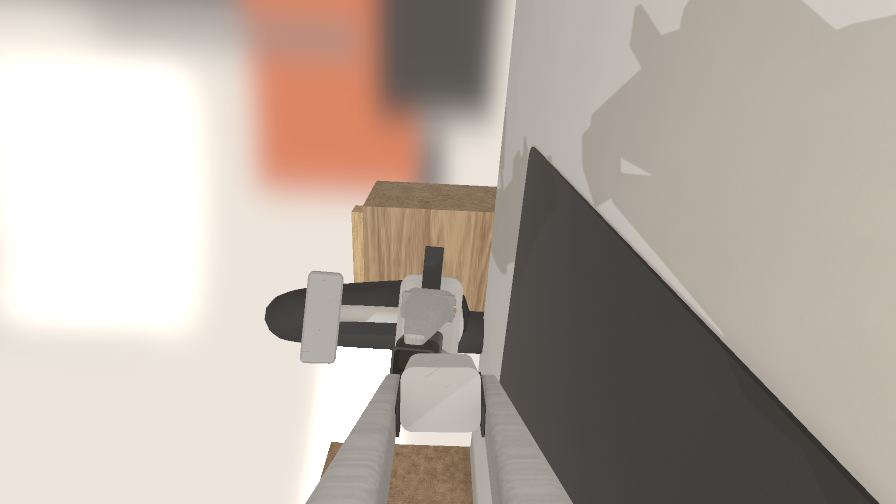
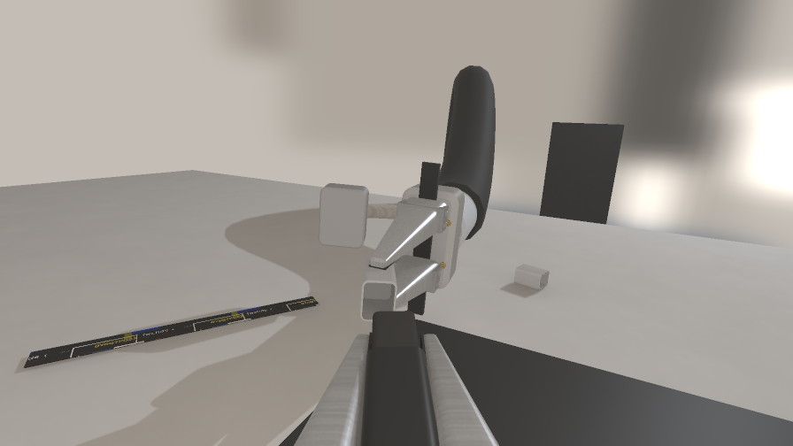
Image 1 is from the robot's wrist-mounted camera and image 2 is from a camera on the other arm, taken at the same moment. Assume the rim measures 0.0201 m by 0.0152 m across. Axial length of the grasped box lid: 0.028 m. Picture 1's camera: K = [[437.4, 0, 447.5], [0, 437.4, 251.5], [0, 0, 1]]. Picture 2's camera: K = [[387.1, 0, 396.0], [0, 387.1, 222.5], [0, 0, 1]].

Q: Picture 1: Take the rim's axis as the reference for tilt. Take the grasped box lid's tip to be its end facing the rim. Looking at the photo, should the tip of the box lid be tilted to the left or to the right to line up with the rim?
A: To the right.
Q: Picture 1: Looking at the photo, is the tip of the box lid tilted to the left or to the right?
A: To the left.
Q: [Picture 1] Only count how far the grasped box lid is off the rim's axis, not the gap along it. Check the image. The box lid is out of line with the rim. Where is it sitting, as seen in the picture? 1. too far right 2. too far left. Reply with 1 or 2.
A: 1
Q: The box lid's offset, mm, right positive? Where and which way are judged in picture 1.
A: 15.5 mm
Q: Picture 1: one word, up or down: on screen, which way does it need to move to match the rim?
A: down
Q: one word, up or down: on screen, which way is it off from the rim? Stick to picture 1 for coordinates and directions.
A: up
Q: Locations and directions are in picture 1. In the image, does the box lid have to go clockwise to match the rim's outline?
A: Yes.
